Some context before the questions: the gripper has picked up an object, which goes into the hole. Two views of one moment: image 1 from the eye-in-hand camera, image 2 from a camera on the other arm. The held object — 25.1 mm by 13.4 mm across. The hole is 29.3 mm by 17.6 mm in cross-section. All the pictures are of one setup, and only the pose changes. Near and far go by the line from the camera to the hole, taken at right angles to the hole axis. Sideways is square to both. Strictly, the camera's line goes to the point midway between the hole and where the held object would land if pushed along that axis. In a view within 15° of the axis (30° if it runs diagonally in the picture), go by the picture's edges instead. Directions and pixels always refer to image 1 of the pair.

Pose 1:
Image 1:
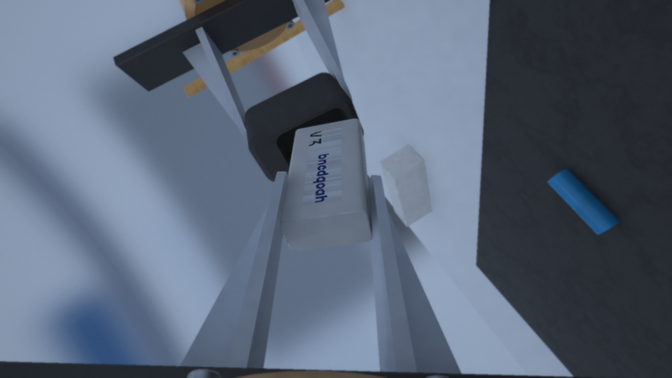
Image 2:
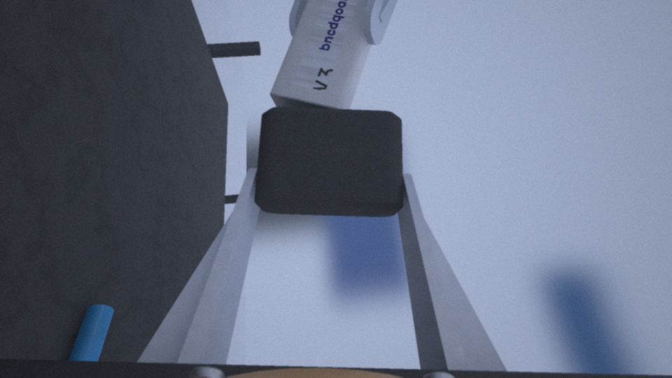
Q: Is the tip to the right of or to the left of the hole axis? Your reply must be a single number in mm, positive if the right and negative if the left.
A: 5
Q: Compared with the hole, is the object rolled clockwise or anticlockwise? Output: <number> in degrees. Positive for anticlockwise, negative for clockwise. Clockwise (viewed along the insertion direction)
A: -9
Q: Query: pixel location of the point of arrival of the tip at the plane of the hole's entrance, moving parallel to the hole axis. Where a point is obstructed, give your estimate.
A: (328, 133)

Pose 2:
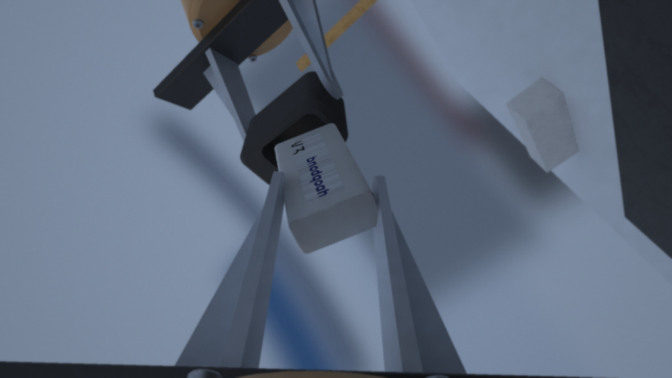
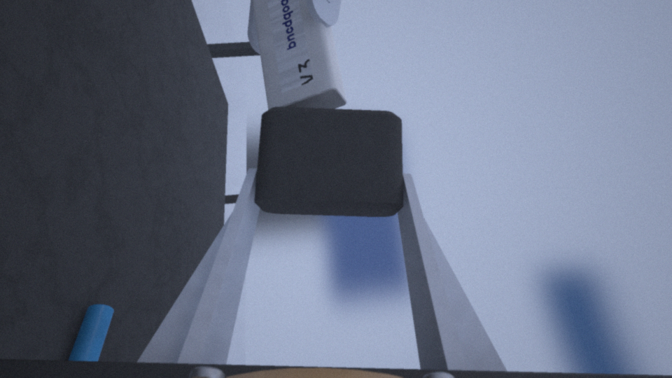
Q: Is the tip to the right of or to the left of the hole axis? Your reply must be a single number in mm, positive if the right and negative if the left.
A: 4
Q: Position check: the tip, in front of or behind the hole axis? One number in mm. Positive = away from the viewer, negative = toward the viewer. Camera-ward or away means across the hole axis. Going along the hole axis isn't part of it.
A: -3
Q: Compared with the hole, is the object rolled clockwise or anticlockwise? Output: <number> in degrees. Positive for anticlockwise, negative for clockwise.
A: -22
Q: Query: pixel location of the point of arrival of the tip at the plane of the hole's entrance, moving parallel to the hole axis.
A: (309, 140)
